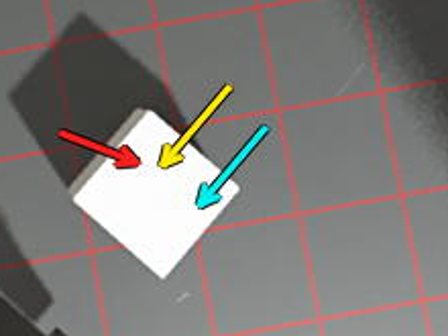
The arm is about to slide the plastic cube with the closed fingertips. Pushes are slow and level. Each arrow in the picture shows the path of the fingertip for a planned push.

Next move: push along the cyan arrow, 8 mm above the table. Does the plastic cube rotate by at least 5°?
Yes.
